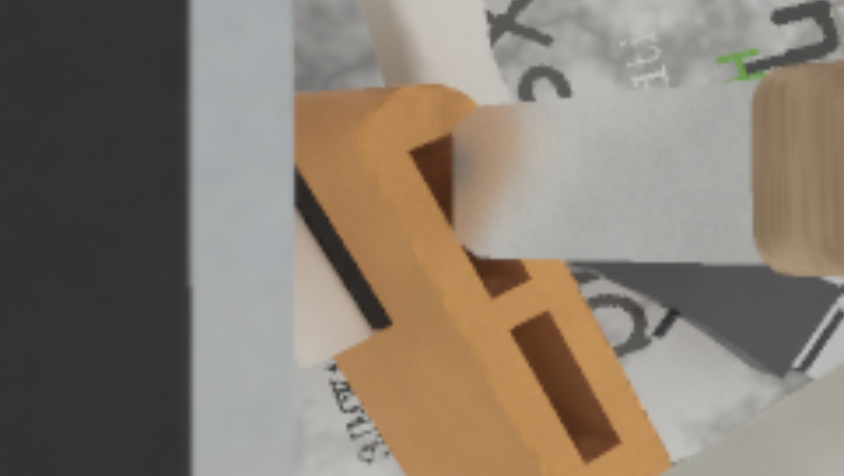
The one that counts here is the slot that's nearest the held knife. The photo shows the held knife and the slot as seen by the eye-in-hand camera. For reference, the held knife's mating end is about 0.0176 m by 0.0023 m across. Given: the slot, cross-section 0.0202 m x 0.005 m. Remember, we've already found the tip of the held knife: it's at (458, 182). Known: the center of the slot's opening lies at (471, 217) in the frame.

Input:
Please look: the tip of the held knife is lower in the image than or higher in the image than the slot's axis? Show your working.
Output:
Tip at (458, 182), slot at (471, 217)
Gap along the axis ≈ 1.8 mm
Pushed straight in, it lands at (452, 182)
Its miss has a component of 33.9 px up in the image
Scale that way ≈ 8.31 px/mm
Offset = 33.9 / 8.31 = 4.1 mm
Answer: higher

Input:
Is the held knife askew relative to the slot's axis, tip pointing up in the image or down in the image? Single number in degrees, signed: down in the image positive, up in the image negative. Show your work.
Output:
Tip at (458, 182)
50 mm back along its center line: (679, 174)
If it were straight, that would be at (677, 185)
The difference has a component of 10.2 px up in the image
At about 9.91 px/mm, that's 10.2 / 9.91 = 1.0 mm
Its back end leans asin(1.0 / 50) = 1° that way, so its tip points down in the image
Answer: 1

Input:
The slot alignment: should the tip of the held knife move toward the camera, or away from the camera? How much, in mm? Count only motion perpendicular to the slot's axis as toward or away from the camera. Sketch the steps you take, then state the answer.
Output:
Tip at (458, 182), slot at (471, 217)
Gap along the axis ≈ 1.8 mm
Pushed straight in, it lands at (452, 182)
Its miss has a component of 21.3 px toward the camera
Scale that way ≈ 9.38 px/mm
Offset = 21.3 / 9.38 = 2.3 mm
Answer: away, 2.3 mm

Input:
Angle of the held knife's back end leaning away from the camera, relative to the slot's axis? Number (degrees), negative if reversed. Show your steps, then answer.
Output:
If it were straight, the held knife would be seen about 21° from end-on
It's seen about 22° from end-on
Its back end leans 22 - 21 = 1° away from the camera, so its tip points toward the camera
Answer: 1

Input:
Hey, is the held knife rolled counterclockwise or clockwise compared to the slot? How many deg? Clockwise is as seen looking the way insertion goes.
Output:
clockwise, 26 degrees

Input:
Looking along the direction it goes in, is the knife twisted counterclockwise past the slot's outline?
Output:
No.
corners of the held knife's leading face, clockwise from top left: (452, 127), (463, 127), (465, 238), (454, 238)
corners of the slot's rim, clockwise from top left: (407, 151), (450, 132), (531, 279), (491, 299)
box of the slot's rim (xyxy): [407, 132, 531, 299]
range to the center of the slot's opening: 22.3 cm
